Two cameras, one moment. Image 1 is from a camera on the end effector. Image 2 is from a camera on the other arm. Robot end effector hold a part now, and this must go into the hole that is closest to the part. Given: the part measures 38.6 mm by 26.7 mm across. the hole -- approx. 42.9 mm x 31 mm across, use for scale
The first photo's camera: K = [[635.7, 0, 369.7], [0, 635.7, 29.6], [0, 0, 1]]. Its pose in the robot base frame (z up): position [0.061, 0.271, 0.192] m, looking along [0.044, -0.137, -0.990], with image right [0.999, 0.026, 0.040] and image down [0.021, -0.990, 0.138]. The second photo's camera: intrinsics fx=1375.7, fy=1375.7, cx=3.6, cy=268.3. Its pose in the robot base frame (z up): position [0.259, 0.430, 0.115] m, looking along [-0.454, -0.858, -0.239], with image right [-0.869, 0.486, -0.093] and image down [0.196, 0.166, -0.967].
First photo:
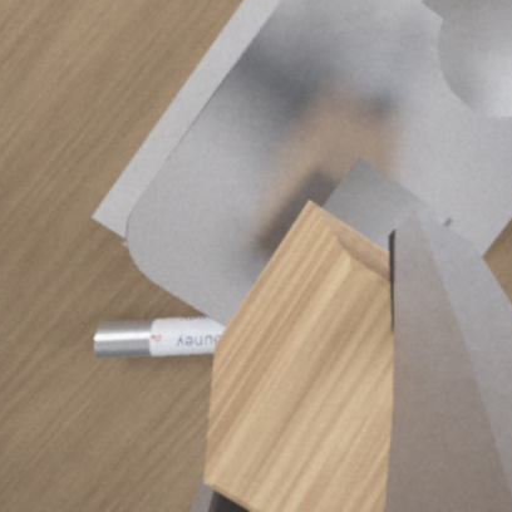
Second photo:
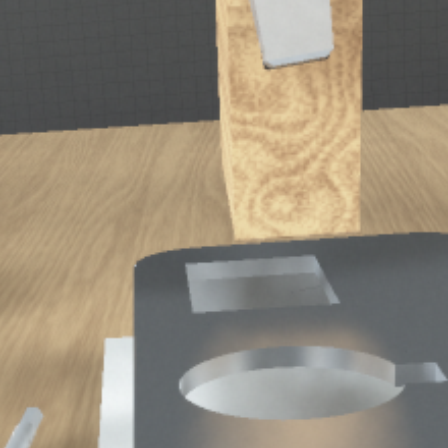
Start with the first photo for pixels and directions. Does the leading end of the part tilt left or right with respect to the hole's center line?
Left
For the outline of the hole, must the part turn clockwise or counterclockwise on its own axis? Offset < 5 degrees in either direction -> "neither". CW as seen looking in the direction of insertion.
neither
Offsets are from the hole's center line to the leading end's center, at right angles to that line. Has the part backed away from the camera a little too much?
Yes
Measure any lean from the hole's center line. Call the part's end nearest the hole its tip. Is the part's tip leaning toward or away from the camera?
It's leaning away from the camera.
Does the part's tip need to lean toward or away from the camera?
It needs to lean toward the camera.
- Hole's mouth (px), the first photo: (359, 251)
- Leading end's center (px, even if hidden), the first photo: (308, 298)
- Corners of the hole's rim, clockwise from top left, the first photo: (359, 156), (453, 220), (359, 342), (266, 282)
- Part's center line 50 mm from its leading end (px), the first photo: (343, 393)
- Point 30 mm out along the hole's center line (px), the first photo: (362, 317)
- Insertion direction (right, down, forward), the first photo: [-0.04, -0.14, 0.99]
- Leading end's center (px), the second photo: (286, 199)
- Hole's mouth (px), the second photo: (257, 282)
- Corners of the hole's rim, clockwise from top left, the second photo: (185, 264), (314, 255), (340, 303), (192, 312)
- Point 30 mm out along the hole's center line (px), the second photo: (250, 152)
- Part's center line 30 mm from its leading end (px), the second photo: (285, 79)
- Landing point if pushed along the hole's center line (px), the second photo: (289, 269)
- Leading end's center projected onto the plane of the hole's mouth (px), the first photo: (312, 263)
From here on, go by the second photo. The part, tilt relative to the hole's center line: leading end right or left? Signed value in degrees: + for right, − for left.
-1.3
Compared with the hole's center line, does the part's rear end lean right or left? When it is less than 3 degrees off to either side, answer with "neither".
neither
